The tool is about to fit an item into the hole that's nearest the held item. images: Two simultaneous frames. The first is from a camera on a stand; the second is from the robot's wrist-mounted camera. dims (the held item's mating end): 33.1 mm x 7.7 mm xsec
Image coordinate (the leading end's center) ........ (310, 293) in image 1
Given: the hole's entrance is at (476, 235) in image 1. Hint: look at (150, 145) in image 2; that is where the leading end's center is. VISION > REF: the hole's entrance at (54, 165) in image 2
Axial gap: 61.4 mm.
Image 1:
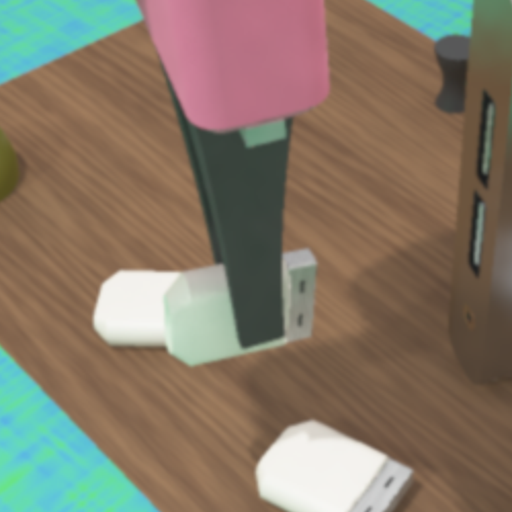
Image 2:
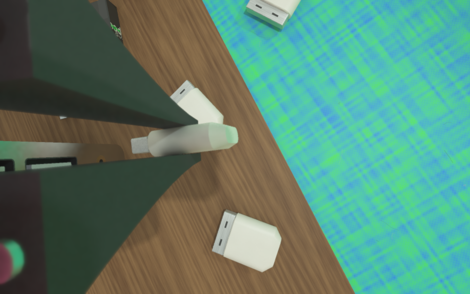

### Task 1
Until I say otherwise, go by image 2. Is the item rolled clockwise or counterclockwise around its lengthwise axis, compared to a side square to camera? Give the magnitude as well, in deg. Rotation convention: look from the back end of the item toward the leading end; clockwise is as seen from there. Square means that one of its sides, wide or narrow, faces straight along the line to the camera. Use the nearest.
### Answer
3° clockwise
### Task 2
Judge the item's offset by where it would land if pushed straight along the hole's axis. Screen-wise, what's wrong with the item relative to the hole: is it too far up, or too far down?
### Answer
It's too far up on the screen.
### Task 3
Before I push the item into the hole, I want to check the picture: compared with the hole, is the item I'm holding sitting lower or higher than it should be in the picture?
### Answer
higher
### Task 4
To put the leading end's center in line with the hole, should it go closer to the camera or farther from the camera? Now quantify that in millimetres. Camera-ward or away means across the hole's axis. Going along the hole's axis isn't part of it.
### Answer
0.9 mm closer
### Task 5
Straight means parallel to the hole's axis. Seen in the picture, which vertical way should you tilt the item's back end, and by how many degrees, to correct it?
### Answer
Down, 2°
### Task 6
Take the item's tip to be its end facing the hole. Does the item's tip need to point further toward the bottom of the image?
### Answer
No
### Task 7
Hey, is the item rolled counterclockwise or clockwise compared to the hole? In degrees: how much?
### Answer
1° counterclockwise
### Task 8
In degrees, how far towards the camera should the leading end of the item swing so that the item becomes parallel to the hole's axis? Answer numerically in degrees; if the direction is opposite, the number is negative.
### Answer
+5
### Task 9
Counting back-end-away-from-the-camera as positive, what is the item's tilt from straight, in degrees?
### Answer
-5 degrees
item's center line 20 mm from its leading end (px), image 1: (251, 306)
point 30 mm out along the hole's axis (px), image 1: (394, 256)
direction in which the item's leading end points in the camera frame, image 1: [0.92, -0.21, 0.33]
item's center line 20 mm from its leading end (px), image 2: (183, 141)
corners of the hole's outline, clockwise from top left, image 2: (25, 159), (76, 157), (77, 170), (26, 175)
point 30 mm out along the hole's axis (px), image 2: (99, 161)
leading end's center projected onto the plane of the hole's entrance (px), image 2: (54, 155)
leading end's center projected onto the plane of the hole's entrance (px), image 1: (483, 247)
